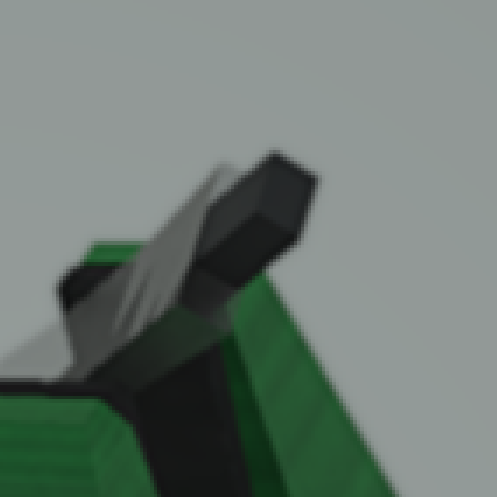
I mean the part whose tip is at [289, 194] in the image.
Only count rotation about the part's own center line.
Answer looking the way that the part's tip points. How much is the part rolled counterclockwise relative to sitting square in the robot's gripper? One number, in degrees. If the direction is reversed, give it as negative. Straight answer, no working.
-15
